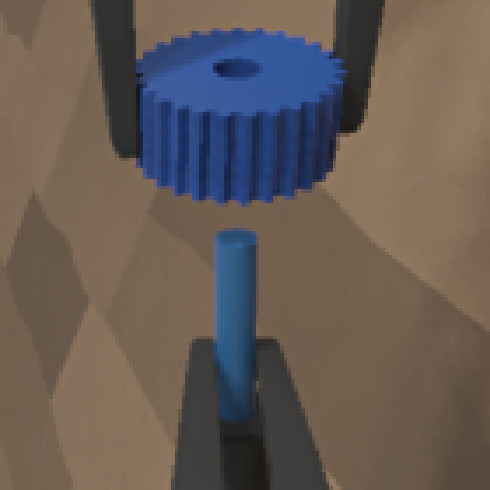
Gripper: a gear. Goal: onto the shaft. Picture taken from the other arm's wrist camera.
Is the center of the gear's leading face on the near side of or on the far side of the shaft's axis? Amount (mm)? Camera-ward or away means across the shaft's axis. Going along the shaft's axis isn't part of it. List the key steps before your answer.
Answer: Leading end at (233, 153), shaft at (236, 237)
Gap along the axis ≈ 9.2 mm
Pushed straight on, it lands at (233, 217)
Its miss has a component of 20.4 px to the far side
Scale that way ≈ 3.44 px/mm
Offset = 20.4 / 3.44 = 5.9 mm
Answer: 5.9 mm to the far side
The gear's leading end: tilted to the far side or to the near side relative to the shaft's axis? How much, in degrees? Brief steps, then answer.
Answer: Leading end at (233, 153)
10 mm back along its center line: (236, 83)
If it were straight, that would be at (234, 80)
The difference has a component of 2.8 px to the near side
At about 2.69 px/mm, that's 2.8 / 2.69 = 1.0 mm
Its back end leans asin(1.0 / 10) = 6° that way, so its leading end points to the far side
Answer: 6° to the far side
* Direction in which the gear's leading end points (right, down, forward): [0.07, 0.83, 0.56]
